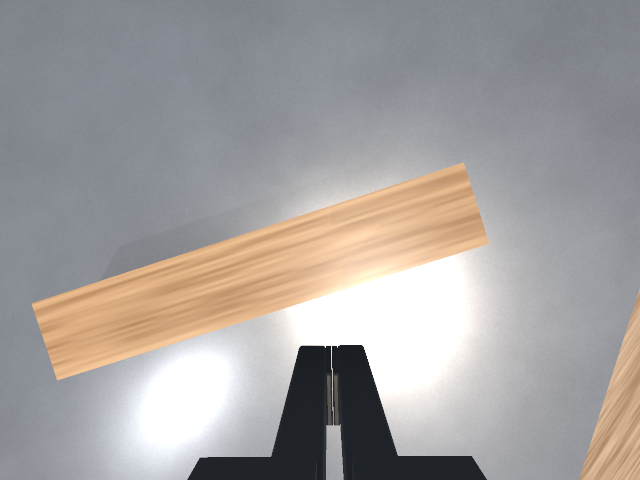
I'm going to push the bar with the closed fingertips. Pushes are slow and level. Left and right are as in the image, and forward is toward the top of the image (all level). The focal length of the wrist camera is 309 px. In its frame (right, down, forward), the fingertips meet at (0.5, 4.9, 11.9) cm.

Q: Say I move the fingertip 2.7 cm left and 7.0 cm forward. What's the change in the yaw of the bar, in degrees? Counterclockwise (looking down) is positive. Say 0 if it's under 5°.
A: 25

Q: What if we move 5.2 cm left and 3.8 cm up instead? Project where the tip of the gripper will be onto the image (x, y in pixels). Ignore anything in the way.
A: (138, 424)
